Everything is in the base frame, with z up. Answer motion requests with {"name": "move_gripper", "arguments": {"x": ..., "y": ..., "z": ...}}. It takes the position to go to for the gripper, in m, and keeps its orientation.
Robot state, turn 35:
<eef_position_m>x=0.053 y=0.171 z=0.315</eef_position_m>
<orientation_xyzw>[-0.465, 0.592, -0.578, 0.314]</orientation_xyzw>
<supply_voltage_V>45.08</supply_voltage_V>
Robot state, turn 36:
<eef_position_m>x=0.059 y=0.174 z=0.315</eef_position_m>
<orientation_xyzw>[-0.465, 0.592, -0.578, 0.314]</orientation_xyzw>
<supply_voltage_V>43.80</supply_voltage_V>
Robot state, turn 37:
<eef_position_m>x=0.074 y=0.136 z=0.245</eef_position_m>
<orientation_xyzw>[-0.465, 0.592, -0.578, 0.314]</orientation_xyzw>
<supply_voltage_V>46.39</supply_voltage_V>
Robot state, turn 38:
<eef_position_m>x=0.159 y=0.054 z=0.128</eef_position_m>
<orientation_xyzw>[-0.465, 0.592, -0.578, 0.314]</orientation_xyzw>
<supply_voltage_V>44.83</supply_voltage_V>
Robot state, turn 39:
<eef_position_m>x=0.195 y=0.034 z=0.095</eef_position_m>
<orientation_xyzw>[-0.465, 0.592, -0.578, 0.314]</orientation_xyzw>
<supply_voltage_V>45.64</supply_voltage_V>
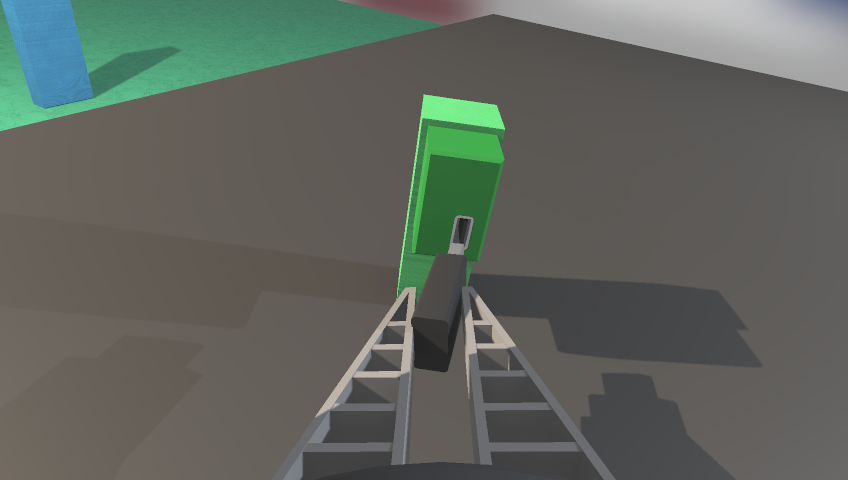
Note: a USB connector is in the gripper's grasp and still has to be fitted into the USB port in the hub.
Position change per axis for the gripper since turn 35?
x=0.142 y=-0.137 z=-0.220
